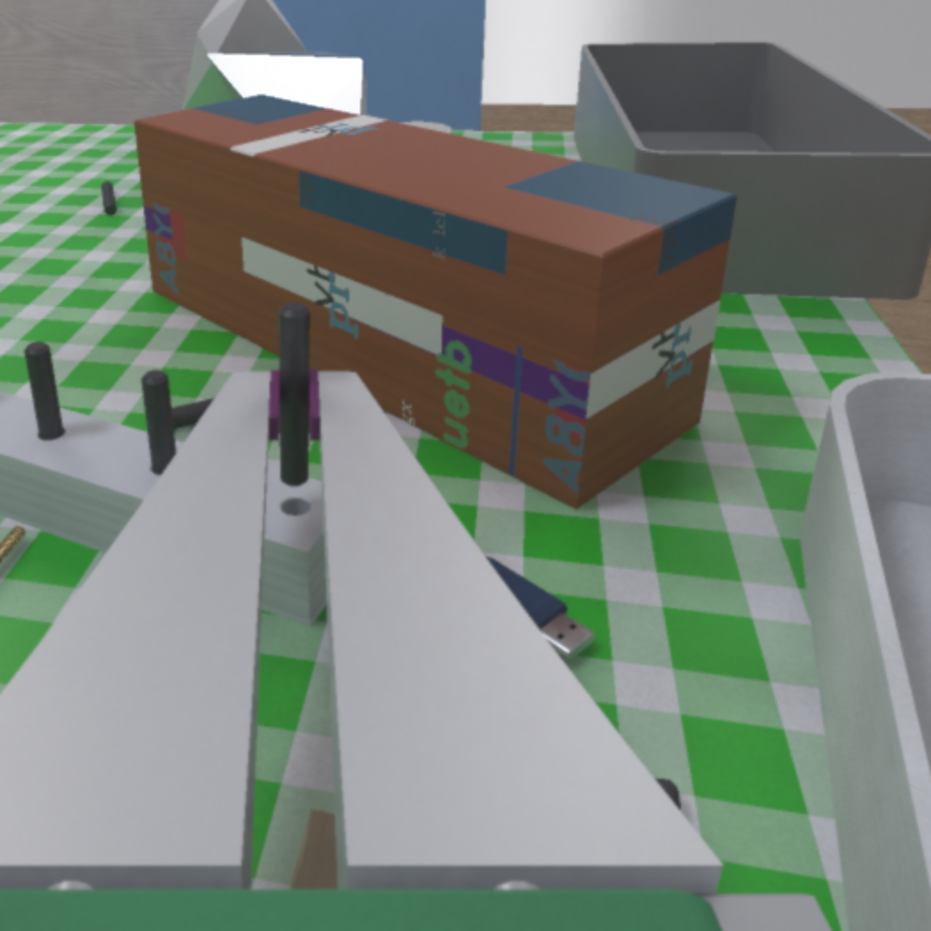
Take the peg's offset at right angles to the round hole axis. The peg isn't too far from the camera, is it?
No, it isn't.

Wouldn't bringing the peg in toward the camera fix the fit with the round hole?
No

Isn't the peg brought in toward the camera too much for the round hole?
Yes

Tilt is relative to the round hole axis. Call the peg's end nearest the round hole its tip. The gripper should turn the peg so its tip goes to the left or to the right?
So the tip goes to the right.

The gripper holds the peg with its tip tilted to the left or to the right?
The tip is tilted to the left.
